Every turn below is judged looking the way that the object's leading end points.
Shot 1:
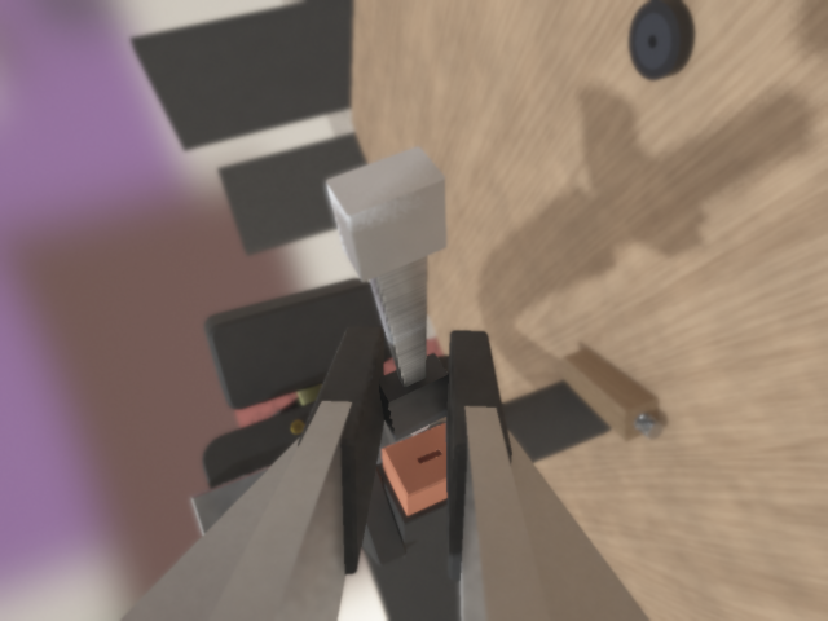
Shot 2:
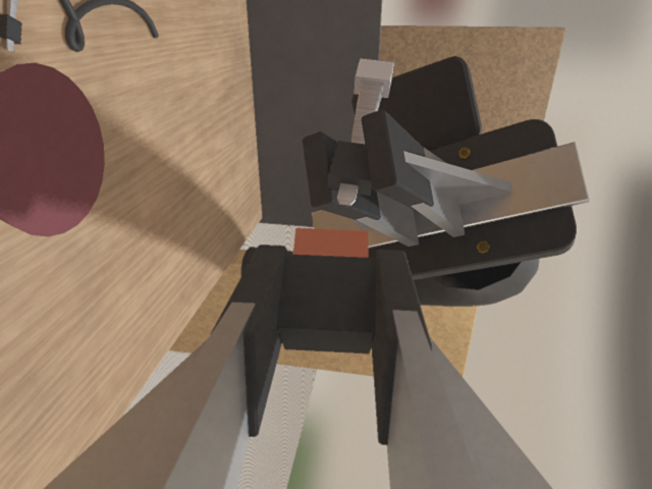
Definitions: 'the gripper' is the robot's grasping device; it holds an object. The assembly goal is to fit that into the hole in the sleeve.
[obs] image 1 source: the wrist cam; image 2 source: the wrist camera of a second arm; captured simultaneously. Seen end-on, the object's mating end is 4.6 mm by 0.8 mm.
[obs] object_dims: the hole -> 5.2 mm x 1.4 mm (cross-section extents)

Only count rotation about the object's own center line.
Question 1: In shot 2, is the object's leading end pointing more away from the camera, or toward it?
Toward
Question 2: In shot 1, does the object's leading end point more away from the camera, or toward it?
Away
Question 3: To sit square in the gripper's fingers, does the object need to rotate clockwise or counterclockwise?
Clockwise
